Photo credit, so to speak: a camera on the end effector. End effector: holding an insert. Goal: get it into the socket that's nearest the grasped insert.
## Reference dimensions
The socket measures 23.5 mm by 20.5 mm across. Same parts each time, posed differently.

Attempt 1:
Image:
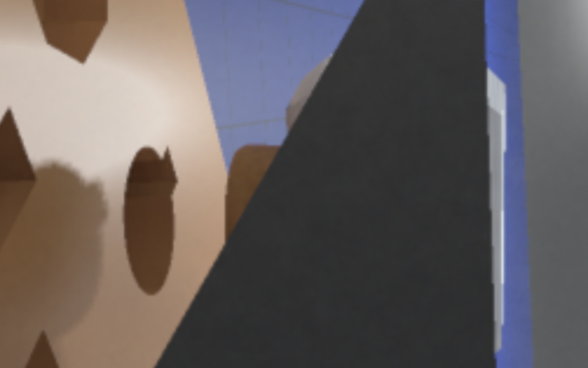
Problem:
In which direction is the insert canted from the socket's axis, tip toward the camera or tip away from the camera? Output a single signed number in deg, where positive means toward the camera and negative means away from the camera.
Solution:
3
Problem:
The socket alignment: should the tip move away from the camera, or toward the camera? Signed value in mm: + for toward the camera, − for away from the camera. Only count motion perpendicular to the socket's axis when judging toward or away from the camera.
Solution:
-1.8
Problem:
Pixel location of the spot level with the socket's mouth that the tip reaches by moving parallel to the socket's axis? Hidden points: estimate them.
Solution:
(145, 217)

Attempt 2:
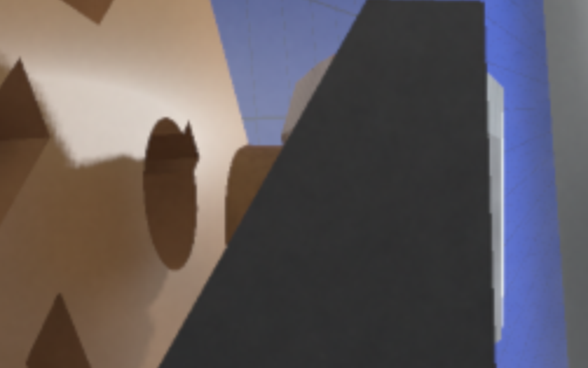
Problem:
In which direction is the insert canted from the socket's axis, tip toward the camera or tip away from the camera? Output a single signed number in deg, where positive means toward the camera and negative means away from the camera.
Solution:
4
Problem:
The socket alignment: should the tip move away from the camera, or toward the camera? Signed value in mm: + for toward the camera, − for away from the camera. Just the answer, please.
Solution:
3.6
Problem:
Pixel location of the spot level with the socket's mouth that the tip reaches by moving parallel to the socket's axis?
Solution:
(182, 217)

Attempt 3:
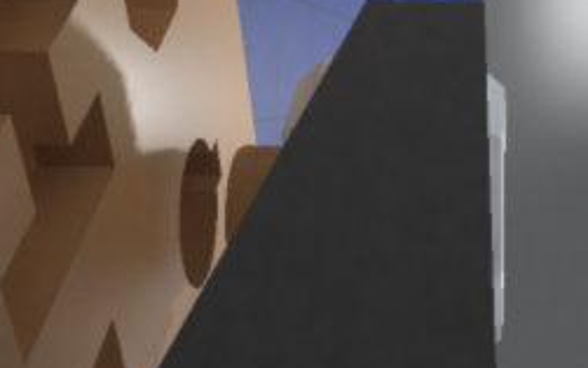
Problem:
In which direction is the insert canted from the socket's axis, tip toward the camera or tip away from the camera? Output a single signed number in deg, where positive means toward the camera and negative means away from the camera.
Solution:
0
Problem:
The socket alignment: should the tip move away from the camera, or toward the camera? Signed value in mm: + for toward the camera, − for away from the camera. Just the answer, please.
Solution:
0.1
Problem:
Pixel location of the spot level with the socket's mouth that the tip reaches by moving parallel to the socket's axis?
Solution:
(199, 213)

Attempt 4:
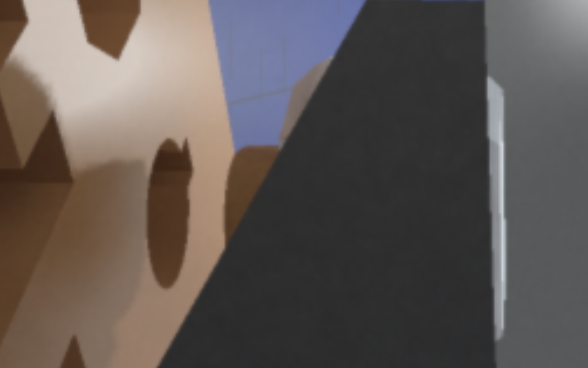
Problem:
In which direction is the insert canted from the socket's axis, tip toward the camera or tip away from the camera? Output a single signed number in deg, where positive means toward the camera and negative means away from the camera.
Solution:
0
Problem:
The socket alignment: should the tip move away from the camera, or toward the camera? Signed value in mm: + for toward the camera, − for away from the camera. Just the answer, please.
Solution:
0.0
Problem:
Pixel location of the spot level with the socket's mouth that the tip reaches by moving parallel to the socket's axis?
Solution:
(169, 213)

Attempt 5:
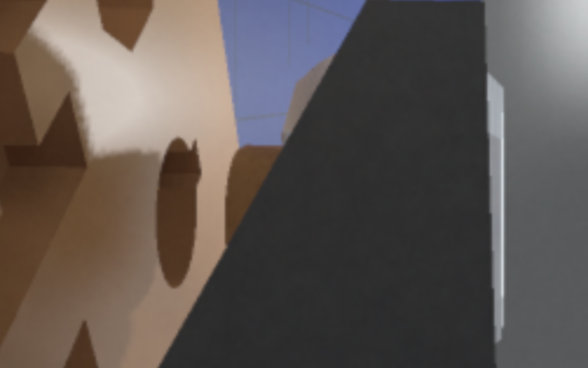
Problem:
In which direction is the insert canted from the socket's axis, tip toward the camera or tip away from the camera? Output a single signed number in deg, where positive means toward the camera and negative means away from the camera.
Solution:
0
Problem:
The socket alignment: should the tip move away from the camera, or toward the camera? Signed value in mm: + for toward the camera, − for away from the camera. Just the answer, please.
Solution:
0.0
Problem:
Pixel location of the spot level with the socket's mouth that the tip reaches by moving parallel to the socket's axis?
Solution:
(177, 212)

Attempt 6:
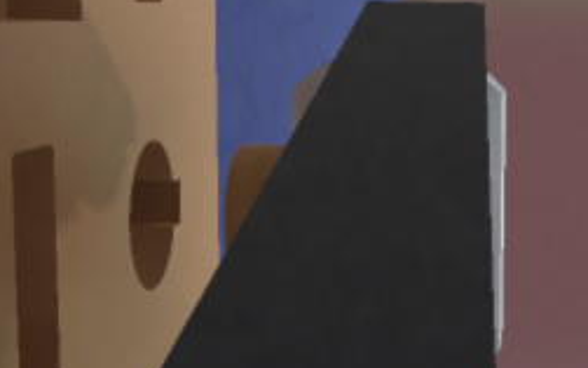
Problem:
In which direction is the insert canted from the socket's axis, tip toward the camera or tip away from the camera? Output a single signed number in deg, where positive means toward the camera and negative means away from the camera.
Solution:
0
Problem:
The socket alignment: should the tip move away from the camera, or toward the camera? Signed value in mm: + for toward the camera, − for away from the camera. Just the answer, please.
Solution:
0.4
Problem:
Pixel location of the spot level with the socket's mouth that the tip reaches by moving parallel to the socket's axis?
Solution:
(154, 211)

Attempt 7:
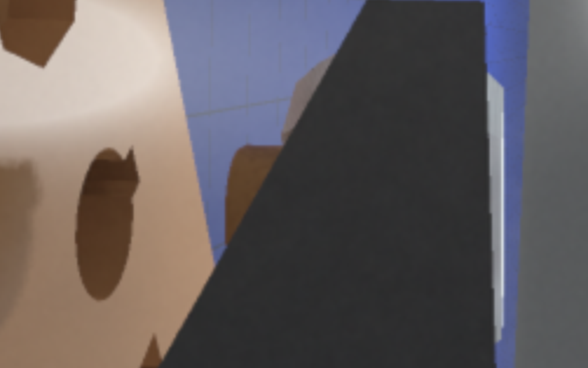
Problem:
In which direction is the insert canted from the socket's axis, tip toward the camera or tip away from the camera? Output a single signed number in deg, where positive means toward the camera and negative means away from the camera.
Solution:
2
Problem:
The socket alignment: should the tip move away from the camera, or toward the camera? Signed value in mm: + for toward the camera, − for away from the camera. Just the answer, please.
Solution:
2.1
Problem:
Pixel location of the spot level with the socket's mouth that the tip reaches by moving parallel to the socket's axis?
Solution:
(112, 207)

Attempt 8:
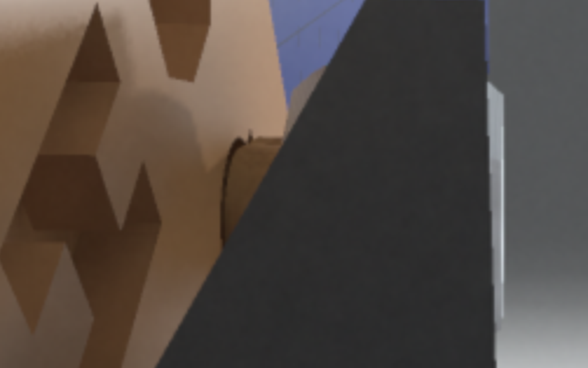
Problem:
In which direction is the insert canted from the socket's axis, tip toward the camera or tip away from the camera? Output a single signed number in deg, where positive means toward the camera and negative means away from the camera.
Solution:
0
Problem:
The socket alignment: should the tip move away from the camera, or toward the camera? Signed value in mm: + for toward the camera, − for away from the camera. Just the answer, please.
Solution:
0.1
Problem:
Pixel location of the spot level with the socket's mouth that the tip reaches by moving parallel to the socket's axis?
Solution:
(238, 213)
